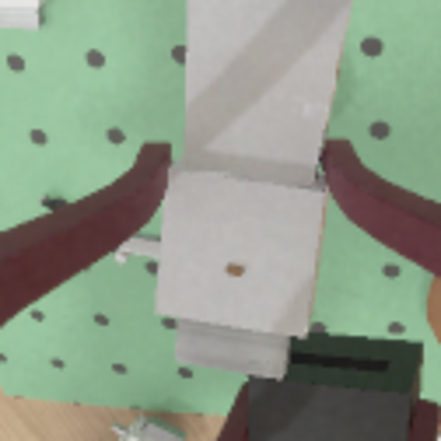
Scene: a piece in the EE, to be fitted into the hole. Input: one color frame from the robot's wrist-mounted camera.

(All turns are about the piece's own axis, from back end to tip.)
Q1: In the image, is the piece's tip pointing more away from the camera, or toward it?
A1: Away

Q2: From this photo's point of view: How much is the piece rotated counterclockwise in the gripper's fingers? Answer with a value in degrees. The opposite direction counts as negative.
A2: -10.3
